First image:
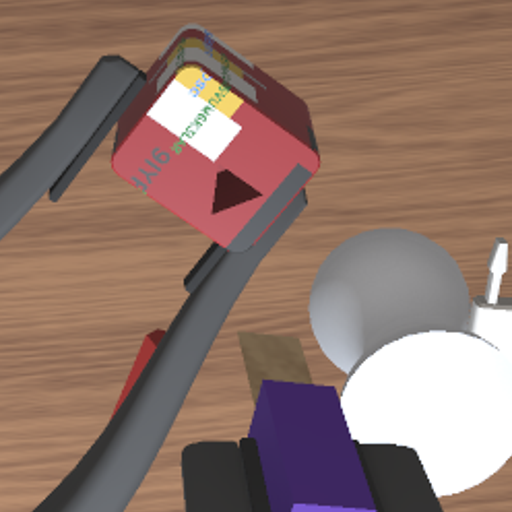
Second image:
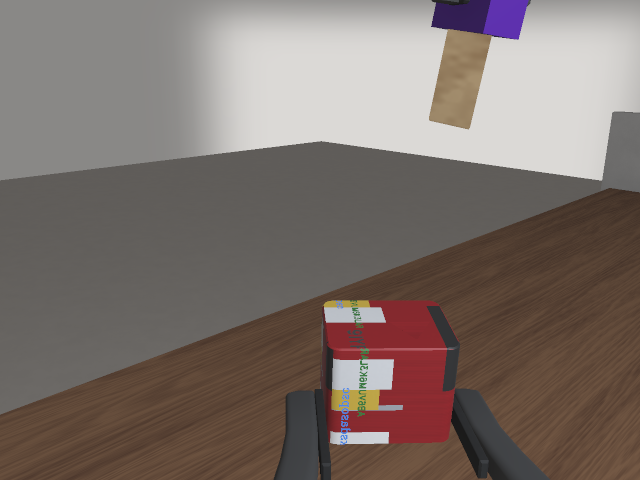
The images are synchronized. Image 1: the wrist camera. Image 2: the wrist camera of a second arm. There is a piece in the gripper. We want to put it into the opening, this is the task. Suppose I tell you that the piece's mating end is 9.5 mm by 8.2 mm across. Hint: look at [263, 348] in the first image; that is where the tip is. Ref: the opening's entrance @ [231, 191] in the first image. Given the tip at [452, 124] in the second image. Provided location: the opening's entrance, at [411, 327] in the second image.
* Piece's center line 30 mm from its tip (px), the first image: [299, 485]
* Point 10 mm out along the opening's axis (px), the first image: [232, 213]
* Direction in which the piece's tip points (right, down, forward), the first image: [-0.09, -0.47, 0.88]
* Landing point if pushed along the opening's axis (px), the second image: [432, 328]
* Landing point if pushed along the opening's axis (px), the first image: [251, 207]
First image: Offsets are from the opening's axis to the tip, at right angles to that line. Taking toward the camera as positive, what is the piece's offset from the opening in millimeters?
-3.7 mm
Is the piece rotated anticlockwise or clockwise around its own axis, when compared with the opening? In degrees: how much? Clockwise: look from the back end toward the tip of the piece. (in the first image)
Anticlockwise, 26 deg
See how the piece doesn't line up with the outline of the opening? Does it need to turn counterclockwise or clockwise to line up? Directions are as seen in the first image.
clockwise
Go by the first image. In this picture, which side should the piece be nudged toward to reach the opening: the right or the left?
It should be nudged toward the left.
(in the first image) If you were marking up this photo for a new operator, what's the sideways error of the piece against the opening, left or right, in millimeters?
Right, 3.4 mm
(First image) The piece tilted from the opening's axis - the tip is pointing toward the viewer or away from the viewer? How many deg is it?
Toward, 5 deg
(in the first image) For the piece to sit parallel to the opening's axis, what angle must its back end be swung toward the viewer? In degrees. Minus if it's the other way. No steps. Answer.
5
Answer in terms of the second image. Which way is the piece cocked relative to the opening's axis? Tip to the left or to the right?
Left
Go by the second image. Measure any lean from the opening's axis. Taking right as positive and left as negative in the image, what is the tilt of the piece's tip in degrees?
-7°
